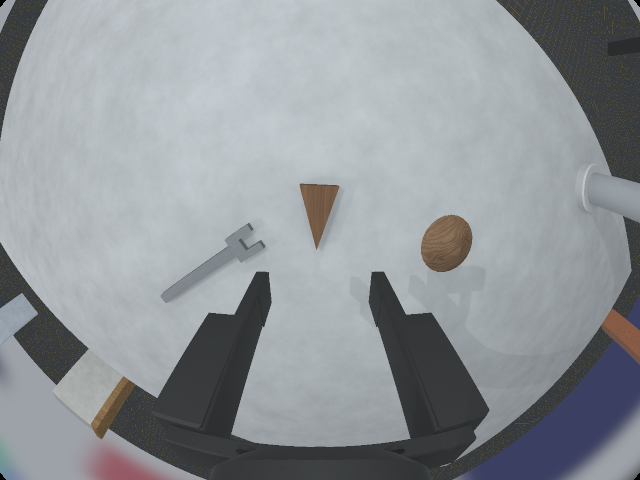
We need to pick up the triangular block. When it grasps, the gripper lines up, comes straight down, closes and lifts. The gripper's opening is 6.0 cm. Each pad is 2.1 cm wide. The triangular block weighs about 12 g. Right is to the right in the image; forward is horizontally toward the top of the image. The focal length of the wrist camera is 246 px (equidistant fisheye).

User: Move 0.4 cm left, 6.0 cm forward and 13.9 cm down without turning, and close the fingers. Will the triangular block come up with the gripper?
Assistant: No

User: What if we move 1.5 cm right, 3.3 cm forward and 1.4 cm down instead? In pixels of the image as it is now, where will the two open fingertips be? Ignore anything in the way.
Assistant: (295, 228) and (393, 228)

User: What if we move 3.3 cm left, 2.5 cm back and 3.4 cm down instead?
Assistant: (240, 292) and (316, 294)
